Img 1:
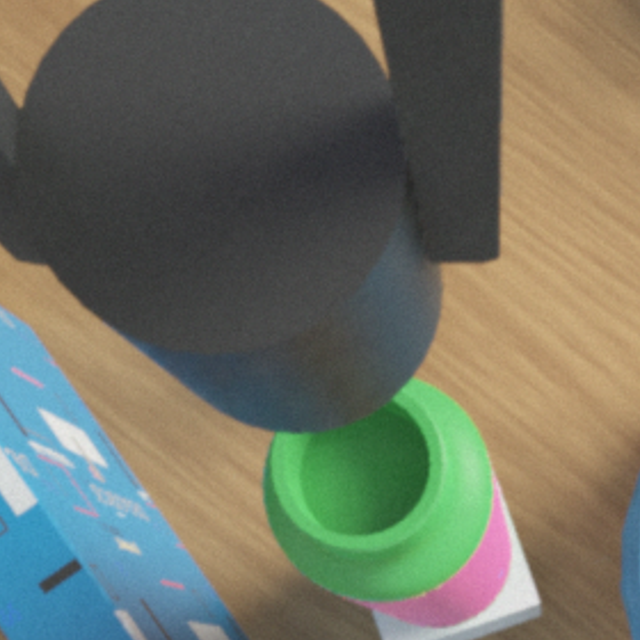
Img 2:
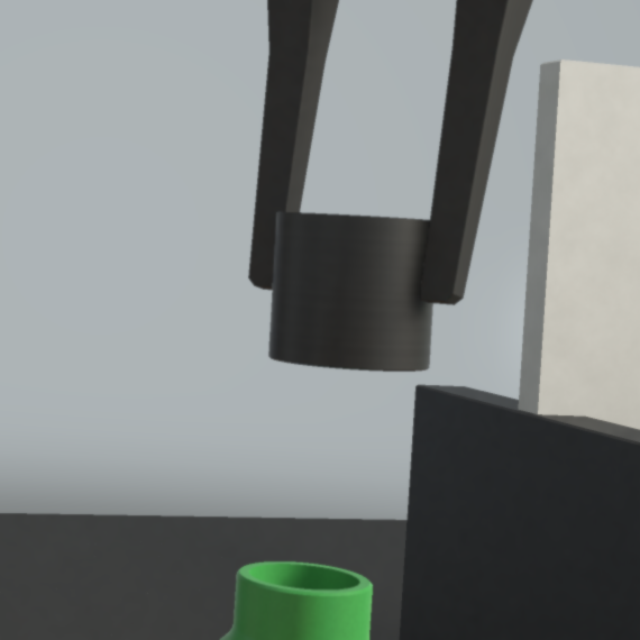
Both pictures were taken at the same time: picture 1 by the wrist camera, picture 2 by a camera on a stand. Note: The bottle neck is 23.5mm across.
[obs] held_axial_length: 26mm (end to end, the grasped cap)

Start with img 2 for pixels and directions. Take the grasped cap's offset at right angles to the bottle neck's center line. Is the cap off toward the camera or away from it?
away

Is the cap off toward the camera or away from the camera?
away from the camera

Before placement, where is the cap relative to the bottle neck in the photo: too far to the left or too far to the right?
It's too far to the right.
